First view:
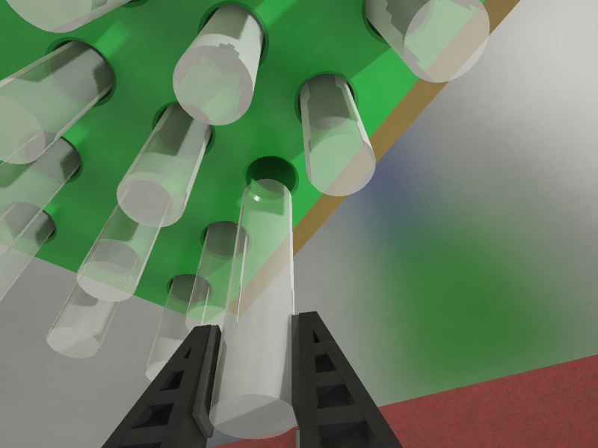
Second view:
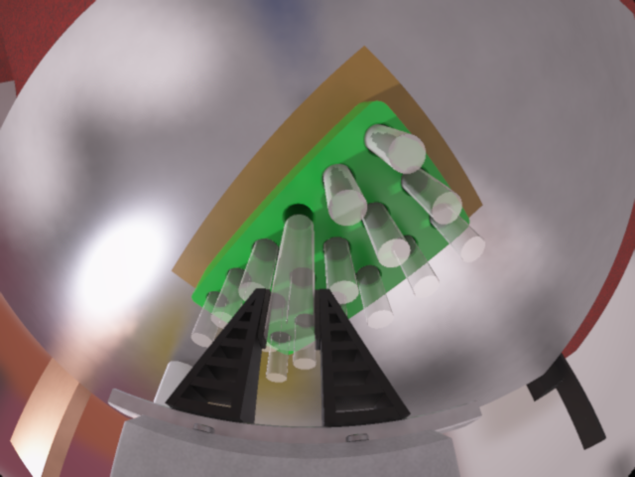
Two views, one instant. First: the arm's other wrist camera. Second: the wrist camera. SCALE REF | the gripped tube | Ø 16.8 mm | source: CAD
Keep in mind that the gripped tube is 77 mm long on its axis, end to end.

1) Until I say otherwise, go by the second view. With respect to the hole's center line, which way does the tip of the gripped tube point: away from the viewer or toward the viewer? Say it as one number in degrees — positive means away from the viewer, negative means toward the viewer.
0
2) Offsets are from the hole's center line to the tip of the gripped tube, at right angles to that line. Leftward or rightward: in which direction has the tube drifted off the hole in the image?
Rightward
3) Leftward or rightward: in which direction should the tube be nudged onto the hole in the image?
Leftward
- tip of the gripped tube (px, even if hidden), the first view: (267, 198)
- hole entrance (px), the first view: (270, 180)
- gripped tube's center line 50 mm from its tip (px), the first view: (260, 310)
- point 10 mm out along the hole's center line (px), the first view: (269, 194)
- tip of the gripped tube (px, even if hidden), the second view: (299, 227)
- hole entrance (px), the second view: (298, 217)
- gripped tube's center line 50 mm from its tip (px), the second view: (293, 283)
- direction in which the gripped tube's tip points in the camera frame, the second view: [-0.01, -0.49, 0.87]
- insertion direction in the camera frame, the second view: [-0.01, -0.49, 0.87]
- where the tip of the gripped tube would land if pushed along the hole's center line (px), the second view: (300, 218)
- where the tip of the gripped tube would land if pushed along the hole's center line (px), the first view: (268, 180)
